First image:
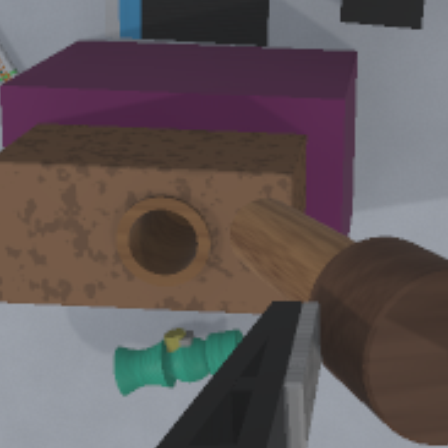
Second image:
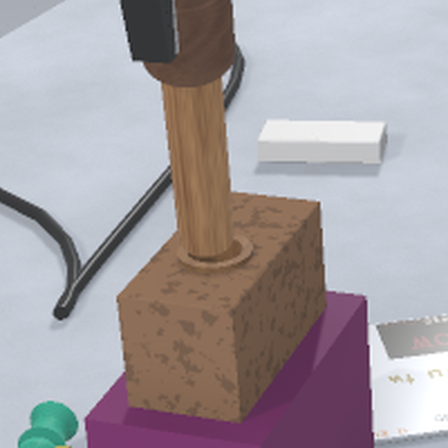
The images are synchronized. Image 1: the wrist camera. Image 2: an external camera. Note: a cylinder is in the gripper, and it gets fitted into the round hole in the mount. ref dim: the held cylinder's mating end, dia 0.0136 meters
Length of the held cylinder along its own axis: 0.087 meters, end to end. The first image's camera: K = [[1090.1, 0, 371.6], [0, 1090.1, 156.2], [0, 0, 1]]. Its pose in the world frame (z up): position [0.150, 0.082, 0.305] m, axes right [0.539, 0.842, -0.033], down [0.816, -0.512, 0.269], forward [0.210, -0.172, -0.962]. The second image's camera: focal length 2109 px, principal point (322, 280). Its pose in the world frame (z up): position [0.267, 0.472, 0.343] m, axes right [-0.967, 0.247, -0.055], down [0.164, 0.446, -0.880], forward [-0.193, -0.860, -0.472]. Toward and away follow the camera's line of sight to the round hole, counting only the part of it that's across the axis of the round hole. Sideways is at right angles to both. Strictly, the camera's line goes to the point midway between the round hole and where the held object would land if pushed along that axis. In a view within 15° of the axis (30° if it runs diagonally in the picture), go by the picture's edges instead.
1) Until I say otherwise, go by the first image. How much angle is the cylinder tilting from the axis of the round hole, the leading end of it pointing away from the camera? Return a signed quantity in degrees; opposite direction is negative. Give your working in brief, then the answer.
Leading end at (262, 232)
50 mm back along its center line: (346, 289)
If it were straight, that would be at (218, 349)
The difference has a component of 98.2 px closer to the camera
At about 6.37 px/mm, that's 98.2 / 6.37 = 15.4 mm
Its rear end leans asin(15.4 / 50) = 18° that way, so its leading end points farther from the camera
=> 18

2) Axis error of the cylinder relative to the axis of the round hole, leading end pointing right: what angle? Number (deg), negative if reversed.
-15

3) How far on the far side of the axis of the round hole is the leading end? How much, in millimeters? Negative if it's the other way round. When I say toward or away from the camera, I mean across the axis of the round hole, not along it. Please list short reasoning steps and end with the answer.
The first image: leading end at (262, 232), round hole at (163, 242)
The second image: leading end at (207, 239), round hole at (215, 249)
Let g be the gap along the axis, d the offset away from the first image's camera, and s the offset to the right in the first image
s ≈ 16.4 mm
In the first image it looks -11.2 mm out along the axis: 0.4 g + 0.91 d - 0.08 s = -11.2
In the second image it looks 2.6 mm out along the axis: 0.89 g + 0.35 d - 0.29 s = 2.6
Solving: g = 15.2 mm, d = -17.5 mm
=> -17.5

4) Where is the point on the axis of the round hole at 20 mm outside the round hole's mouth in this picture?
(139, 279)

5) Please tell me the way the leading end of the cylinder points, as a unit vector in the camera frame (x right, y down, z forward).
[-0.34, -0.10, 0.94]

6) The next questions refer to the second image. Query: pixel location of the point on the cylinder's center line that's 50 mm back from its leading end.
(193, 97)

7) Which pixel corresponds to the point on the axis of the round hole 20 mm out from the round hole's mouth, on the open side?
(208, 179)

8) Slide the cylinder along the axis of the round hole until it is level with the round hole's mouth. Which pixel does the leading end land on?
(212, 294)

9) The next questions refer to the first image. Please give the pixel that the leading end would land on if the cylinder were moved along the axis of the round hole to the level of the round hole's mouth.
(272, 207)
